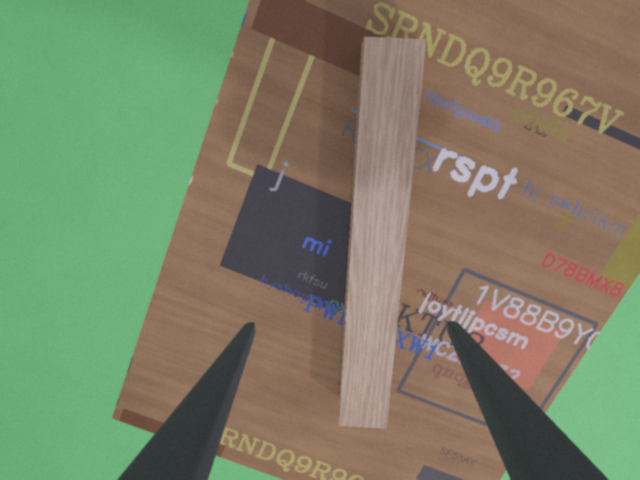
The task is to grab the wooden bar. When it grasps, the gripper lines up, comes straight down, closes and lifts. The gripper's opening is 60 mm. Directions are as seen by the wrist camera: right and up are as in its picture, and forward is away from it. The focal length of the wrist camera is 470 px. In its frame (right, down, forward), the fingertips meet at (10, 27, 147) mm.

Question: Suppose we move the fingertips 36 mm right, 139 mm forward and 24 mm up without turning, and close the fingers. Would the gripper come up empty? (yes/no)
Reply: no

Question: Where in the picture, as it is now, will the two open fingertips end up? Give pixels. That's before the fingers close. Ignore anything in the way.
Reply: (345, 246) and (444, 245)

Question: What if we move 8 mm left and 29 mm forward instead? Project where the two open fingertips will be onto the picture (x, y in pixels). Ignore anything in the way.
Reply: (244, 313) and (403, 312)

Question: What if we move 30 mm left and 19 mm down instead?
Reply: (160, 388) and (350, 388)

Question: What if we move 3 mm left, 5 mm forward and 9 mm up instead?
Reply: (247, 296) and (432, 295)
